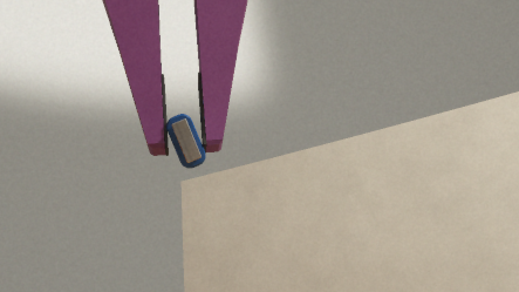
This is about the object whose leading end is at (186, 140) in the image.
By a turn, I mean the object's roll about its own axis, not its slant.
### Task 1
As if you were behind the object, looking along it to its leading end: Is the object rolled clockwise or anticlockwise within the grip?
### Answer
Clockwise
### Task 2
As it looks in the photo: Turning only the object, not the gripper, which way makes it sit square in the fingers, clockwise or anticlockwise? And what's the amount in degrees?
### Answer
18.9° clockwise
